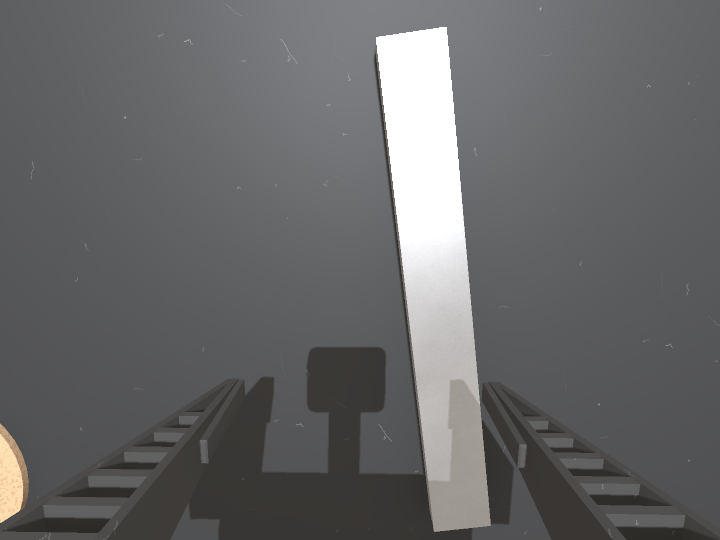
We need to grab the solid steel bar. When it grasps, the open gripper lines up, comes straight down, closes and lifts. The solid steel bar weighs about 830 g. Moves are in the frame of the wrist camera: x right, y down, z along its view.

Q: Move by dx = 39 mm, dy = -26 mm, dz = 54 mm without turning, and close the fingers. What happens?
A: It's held firmly, and lifts cleanly.
